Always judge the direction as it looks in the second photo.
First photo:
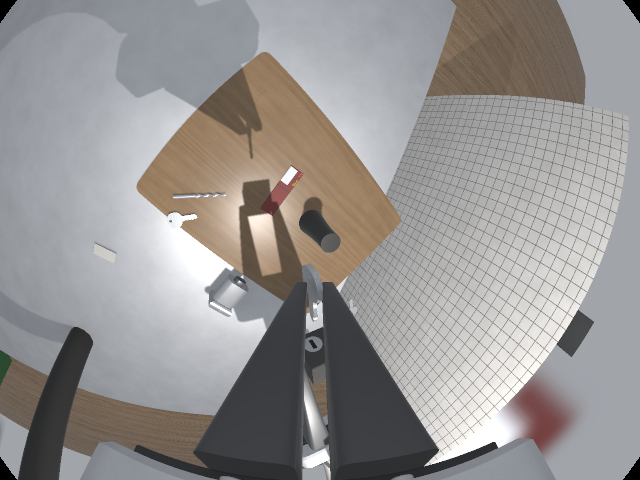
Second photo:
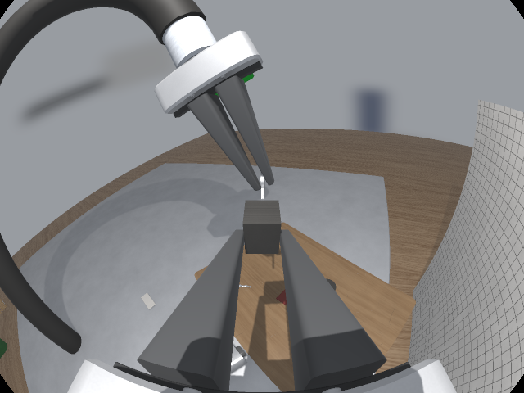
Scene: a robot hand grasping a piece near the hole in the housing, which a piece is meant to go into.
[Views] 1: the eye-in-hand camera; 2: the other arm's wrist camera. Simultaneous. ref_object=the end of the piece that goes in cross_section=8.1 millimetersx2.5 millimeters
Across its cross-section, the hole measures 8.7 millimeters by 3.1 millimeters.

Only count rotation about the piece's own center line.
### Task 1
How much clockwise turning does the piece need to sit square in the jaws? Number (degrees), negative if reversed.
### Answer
-24.6
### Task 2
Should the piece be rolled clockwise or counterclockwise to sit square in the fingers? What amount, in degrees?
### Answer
24.6° counterclockwise
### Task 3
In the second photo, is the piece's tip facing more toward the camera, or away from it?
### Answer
toward
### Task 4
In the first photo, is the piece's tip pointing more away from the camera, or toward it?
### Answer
away
